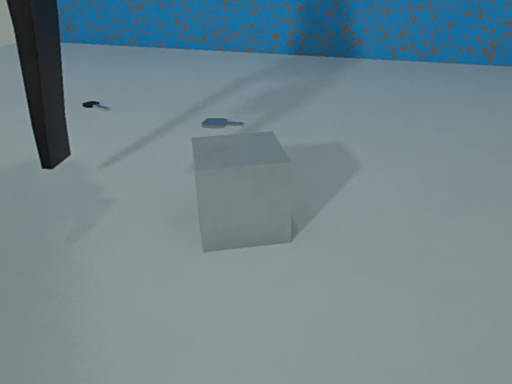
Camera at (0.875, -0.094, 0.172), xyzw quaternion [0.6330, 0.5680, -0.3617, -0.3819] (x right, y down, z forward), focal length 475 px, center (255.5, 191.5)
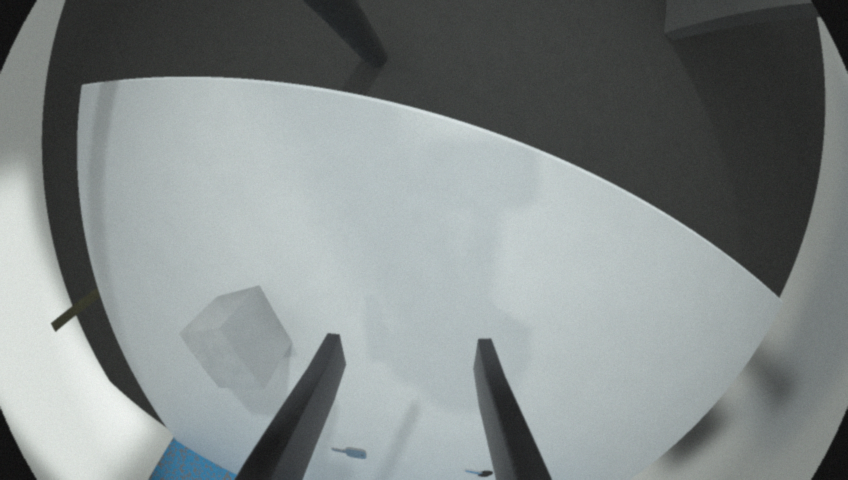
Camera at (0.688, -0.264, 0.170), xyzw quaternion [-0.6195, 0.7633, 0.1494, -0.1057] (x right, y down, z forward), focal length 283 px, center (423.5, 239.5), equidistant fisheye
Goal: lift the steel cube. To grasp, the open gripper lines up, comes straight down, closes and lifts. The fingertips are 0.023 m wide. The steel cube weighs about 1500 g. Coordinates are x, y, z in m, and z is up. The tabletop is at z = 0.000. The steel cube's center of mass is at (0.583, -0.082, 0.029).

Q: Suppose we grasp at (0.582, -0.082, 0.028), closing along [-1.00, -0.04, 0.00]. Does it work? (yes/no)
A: yes

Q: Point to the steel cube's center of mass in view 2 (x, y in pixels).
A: (236, 338)
